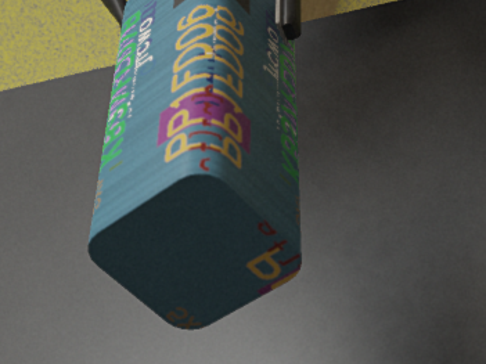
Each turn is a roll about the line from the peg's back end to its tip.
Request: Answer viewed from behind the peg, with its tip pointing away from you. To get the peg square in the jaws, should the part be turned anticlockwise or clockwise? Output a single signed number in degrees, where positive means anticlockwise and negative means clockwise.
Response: 18
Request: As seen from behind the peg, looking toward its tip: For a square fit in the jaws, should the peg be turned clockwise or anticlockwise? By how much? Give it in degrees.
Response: 18° anticlockwise
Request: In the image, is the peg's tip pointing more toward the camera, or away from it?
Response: toward
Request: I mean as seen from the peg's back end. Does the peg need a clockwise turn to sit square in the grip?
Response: no
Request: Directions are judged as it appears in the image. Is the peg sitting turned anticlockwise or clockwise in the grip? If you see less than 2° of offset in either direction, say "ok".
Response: anticlockwise
